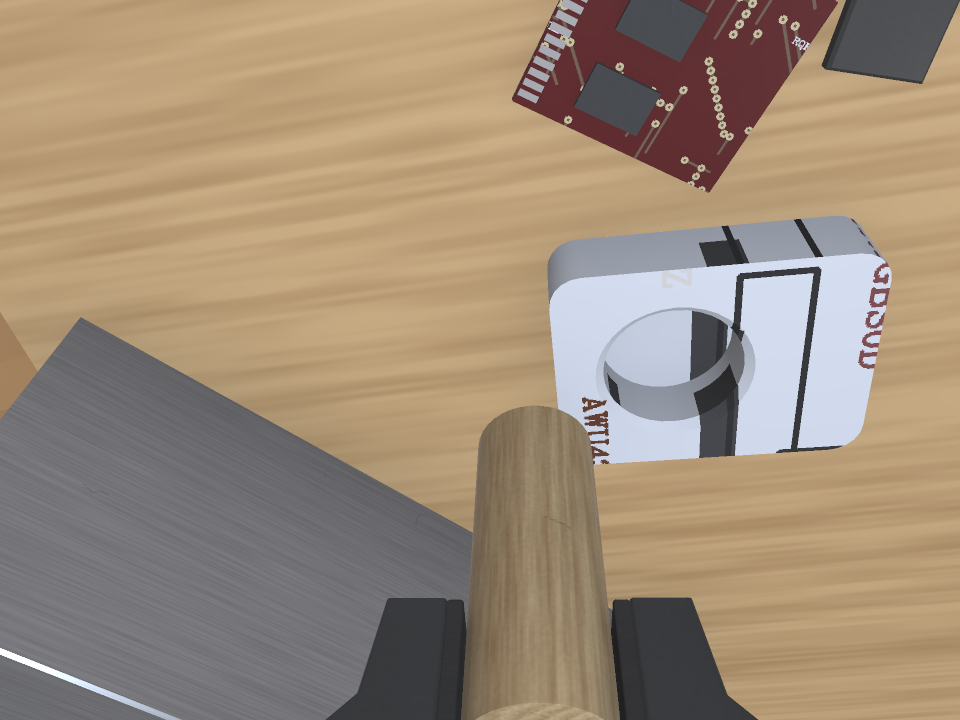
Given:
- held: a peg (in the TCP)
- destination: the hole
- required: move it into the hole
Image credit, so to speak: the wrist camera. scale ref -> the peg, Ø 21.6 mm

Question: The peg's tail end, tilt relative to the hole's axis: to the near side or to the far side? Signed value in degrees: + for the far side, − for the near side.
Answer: -1
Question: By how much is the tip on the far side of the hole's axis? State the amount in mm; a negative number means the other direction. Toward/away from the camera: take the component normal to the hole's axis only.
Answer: 4.7
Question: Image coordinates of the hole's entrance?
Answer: (674, 373)
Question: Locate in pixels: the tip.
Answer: (534, 449)
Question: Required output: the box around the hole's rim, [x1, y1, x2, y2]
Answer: [604, 315, 746, 426]
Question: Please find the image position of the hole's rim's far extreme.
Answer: (677, 425)
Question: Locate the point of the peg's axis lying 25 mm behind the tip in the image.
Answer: (536, 549)
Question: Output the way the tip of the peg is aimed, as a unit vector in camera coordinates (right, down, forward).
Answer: [0.04, -0.58, 0.82]
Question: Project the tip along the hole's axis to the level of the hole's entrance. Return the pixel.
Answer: (533, 408)
